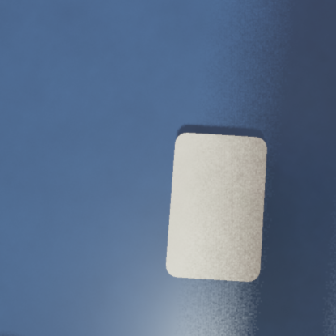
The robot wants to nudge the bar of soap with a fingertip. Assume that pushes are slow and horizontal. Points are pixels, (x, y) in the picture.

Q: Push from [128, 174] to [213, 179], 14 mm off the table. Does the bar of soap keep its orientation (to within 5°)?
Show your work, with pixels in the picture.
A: In the picture, it goes mostly right.
The center of mass is at [217, 206].
The push's line passes above the center of mass.
Pushing right, above the center of mass, turns it clockwise.
Answer: No
